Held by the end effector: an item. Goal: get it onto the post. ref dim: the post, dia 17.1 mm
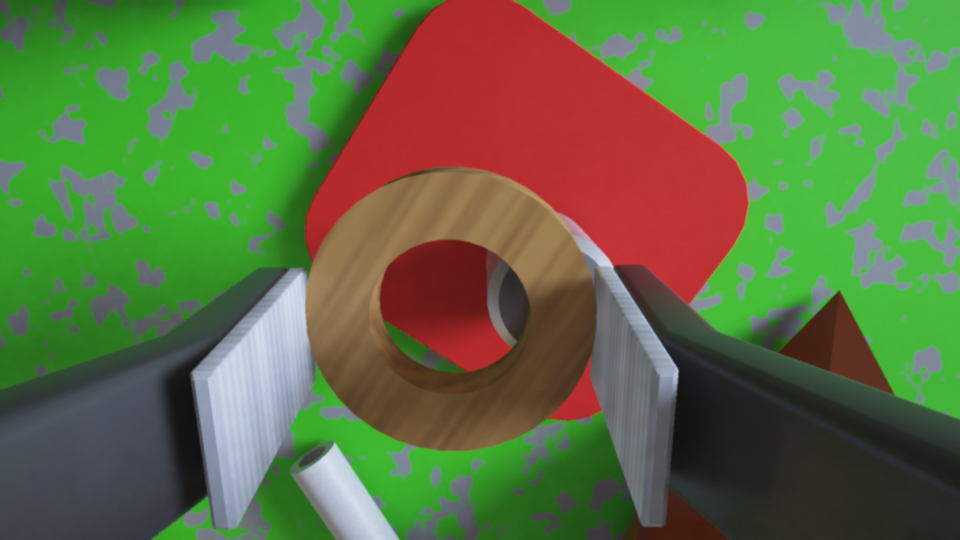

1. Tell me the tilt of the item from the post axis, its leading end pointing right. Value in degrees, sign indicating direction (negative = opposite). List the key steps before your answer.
Leading end at (454, 302)
10 mm back along its center line: (447, 328)
If it were straight, that would be at (450, 326)
The difference has a component of 3.7 px left
At about 9.03 px/mm, that's 3.7 / 9.03 = 0.4 mm
Its tail end leans asin(0.4 / 10) = 2° that way, so its leading end points right
=> 2
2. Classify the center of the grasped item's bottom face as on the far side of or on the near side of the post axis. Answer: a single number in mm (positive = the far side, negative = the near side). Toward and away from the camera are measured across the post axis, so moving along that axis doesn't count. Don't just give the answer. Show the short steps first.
Leading end at (454, 302), post at (554, 300)
Gap along the axis ≈ 1.0 mm
Pushed straight on, it lands at (454, 300)
Its miss has a component of 12.6 px to the near side
Scale that way ≈ 7.65 px/mm
Offset = 12.6 / 7.65 = 1.6 mm
=> -1.6
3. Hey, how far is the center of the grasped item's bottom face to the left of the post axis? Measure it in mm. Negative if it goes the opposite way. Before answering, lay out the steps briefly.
Leading end at (454, 302), post at (554, 300)
Gap along the axis ≈ 1.0 mm
Pushed straight on, it lands at (454, 300)
Its miss has a component of 99.5 px left
Scale that way ≈ 7.91 px/mm
Offset = 99.5 / 7.91 = 12.6 mm
=> 12.6
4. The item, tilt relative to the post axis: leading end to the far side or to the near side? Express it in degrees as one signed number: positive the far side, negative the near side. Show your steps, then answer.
Leading end at (454, 302)
10 mm back along its center line: (447, 328)
If it were straight, that would be at (450, 326)
The difference has a component of 2.3 px to the far side
At about 8.7 px/mm, that's 2.3 / 8.7 = 0.3 mm
Its tail end leans asin(0.3 / 10) = 2° that way, so its leading end points to the near side
=> -2
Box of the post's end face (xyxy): [498, 245, 611, 354]
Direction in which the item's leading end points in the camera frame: [0.04, -0.24, 0.97]
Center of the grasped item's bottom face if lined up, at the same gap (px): (555, 302)
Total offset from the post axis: 12.7 mm
